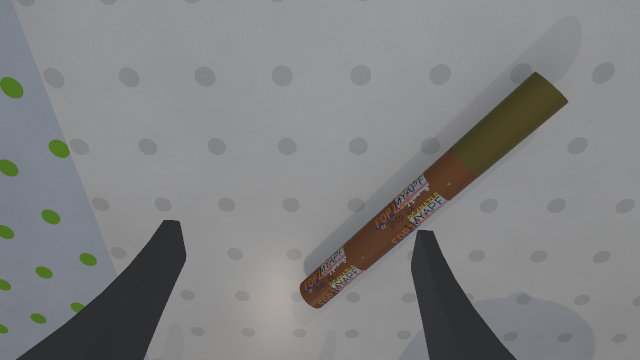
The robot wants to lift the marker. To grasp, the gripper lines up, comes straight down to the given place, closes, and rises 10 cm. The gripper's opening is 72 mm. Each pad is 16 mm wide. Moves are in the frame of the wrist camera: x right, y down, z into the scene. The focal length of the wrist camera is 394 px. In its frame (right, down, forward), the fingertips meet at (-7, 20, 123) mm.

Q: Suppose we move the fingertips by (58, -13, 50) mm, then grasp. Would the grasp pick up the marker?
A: Yes.

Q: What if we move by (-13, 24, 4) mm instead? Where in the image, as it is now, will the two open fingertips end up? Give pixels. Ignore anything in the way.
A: (148, 311) and (371, 321)

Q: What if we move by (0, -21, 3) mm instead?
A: (186, 170) and (411, 178)

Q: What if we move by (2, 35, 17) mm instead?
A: (206, 329) and (409, 338)

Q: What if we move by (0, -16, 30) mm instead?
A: (209, 186) and (395, 193)
